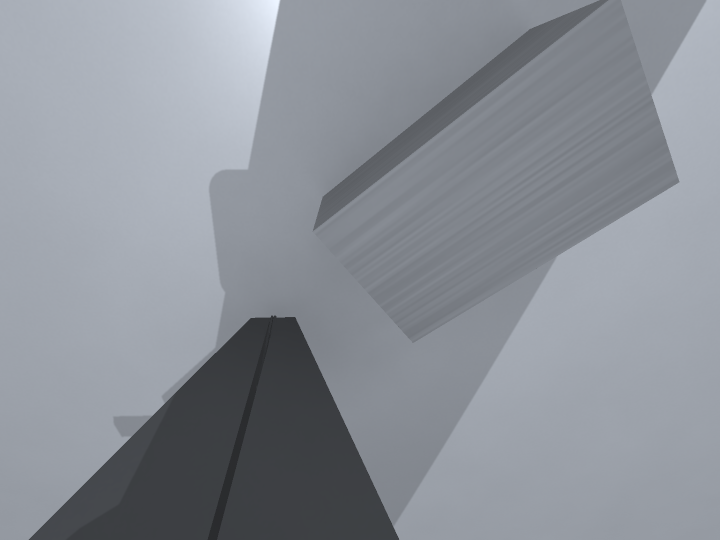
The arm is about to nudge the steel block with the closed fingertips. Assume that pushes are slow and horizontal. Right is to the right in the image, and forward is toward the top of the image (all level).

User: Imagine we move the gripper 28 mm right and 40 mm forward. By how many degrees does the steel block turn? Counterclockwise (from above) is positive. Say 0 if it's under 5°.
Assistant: -11
